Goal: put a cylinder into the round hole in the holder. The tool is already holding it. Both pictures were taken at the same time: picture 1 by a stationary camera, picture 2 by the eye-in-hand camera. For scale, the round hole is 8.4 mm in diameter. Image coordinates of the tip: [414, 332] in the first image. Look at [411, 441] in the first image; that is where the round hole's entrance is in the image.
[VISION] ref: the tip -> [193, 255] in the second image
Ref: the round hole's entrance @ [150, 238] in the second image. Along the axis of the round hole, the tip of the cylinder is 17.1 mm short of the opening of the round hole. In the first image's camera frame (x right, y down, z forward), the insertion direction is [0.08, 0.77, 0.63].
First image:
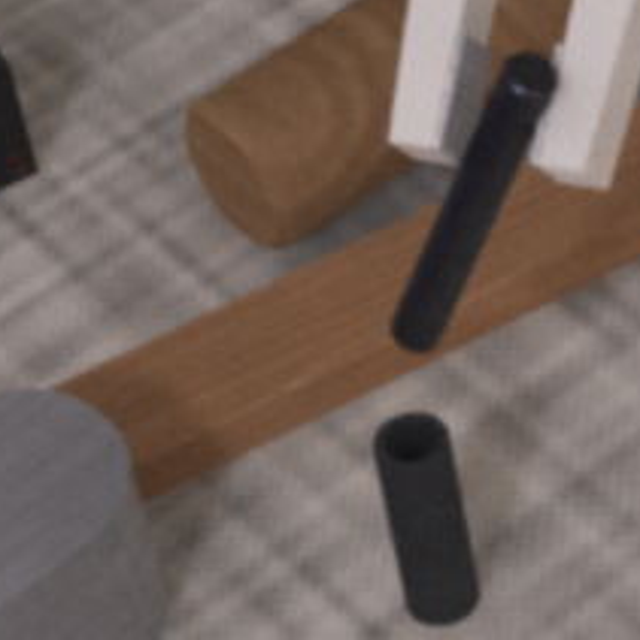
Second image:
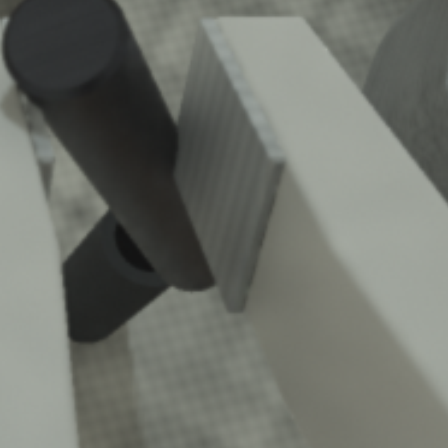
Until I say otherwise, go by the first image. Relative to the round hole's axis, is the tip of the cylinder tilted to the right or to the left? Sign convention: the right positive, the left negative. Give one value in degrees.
-21

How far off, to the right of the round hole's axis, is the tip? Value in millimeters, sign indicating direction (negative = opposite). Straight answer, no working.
+4

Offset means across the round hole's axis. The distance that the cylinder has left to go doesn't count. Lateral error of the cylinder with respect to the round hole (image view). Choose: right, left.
Right

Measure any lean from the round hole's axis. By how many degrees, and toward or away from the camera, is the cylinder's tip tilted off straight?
12 degrees, away from the camera.

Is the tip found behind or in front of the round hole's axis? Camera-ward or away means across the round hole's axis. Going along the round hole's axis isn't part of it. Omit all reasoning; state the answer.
behind

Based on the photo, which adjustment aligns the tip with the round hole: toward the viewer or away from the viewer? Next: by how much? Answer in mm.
toward, 5 mm
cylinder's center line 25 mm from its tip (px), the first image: [459, 234]
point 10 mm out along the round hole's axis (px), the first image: [401, 395]
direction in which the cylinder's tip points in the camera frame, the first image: [-0.31, 0.66, 0.68]
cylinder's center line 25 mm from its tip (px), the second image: [155, 193]
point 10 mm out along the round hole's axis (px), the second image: [174, 214]
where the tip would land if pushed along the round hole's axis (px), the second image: [149, 291]
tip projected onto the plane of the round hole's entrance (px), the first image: [430, 410]

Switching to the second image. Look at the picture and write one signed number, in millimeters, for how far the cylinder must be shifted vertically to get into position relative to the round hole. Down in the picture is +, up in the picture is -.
-6 mm

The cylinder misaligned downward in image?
Yes

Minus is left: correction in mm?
1 mm

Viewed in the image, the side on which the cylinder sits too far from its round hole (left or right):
Left

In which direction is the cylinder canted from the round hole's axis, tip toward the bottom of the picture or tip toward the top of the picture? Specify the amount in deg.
0°
